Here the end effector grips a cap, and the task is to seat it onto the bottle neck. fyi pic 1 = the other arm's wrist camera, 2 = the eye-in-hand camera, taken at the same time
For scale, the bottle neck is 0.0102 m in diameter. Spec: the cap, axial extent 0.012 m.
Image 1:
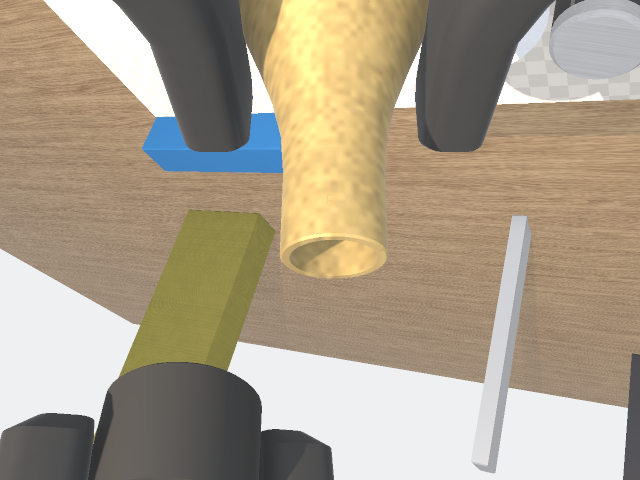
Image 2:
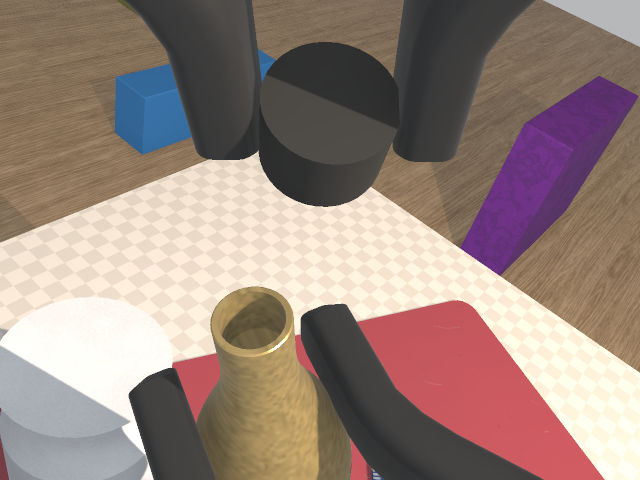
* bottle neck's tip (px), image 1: x=334, y=259
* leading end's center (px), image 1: x=185, y=404
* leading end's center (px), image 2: x=320, y=150
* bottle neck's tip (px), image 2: x=252, y=319
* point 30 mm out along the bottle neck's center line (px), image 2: x=222, y=127
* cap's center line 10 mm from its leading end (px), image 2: x=330, y=108
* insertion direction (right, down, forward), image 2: [-0.02, 0.65, 0.76]
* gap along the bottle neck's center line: 10.9 mm
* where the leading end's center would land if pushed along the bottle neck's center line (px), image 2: x=320, y=208
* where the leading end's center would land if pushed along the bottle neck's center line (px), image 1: x=195, y=305
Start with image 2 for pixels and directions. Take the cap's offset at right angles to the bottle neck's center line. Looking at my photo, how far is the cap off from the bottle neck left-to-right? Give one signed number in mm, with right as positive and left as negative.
+10.0 mm
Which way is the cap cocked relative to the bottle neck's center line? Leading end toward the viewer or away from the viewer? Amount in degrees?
20.0° away
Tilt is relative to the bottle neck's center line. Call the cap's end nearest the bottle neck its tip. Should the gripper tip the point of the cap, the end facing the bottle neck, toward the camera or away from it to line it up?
Toward the camera
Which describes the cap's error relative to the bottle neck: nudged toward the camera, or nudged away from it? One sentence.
It's nudged away from the camera.
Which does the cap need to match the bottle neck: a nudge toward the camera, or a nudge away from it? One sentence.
It needs a nudge toward the camera.
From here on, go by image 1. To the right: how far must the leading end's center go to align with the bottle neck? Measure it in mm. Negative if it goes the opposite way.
+13.8
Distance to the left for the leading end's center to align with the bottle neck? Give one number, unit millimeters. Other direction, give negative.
-13.8
